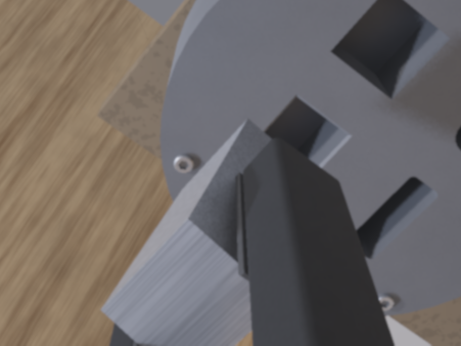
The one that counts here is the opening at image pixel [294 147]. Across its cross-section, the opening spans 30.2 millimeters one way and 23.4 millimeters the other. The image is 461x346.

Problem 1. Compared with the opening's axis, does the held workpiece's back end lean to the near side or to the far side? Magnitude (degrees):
7° to the near side
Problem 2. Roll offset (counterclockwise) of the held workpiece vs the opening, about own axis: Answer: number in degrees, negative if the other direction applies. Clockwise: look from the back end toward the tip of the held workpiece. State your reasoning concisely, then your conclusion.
Across its tip, its midline runs from [214, 154] to [277, 211]
Matched to the opening, that would run from [214, 154] to [277, 211]
So it's rolled about 0°
Answer: 0
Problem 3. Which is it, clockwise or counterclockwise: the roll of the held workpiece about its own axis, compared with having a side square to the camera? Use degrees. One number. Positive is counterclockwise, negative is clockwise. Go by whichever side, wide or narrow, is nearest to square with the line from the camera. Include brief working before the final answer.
Across its tip, its midline runs from [214, 154] to [277, 211]
Square to the camera, that would run from [208, 163] to [284, 202]
So it's rolled about 17° clockwise
Answer: -17
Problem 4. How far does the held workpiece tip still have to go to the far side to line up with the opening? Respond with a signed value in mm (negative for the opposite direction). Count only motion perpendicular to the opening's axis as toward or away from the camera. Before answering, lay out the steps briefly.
Tip at [245, 182], opening at [294, 147]
Gap along the axis ≈ 44.3 mm
Pushed straight in, it lands at [241, 111]
Its miss has a component of 43.3 px to the near side
Scale that way ≈ 2.61 px/mm
Offset = 43.3 / 2.61 = 16.6 mm
Answer: 16.6
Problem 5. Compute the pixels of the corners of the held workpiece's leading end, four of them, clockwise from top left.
[248, 118], [313, 175], [243, 243], [182, 189]
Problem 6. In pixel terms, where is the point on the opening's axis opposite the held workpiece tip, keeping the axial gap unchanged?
[312, 226]
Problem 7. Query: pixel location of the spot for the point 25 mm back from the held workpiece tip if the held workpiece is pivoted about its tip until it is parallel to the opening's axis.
[249, 242]
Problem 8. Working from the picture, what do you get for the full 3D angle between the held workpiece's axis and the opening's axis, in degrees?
15
